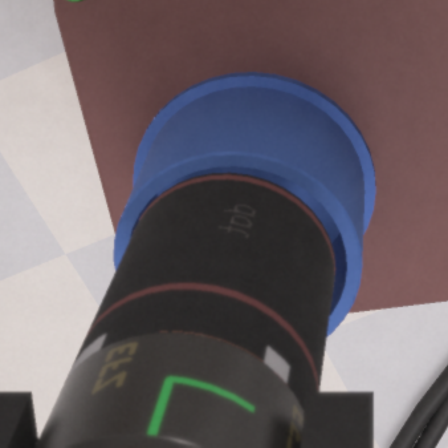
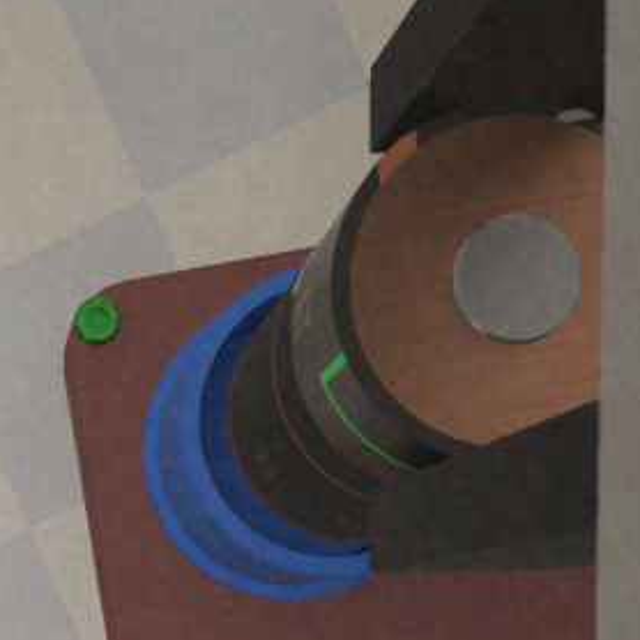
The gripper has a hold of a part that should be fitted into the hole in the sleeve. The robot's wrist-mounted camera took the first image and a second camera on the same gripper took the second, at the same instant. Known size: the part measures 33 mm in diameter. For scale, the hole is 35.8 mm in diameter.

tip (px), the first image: x=233, y=262
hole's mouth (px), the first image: x=237, y=264
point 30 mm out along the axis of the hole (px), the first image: x=211, y=379
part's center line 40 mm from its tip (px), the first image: x=185, y=429
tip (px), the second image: x=353, y=413
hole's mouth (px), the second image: x=335, y=419
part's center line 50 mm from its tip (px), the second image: x=475, y=313
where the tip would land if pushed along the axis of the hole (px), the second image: x=349, y=416
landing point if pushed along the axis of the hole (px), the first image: x=235, y=254
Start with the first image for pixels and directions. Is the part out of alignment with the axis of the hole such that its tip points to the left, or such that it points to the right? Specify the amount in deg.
right, 1.8 deg
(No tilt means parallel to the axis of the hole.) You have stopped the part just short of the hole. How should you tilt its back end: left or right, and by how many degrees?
Right, 1.8°
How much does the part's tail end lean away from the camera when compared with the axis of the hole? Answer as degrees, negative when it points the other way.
0.6
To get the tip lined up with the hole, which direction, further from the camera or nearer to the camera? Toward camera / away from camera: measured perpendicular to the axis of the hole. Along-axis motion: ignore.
further
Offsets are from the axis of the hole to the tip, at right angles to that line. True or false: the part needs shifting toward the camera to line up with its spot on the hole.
False
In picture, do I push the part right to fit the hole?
Yes
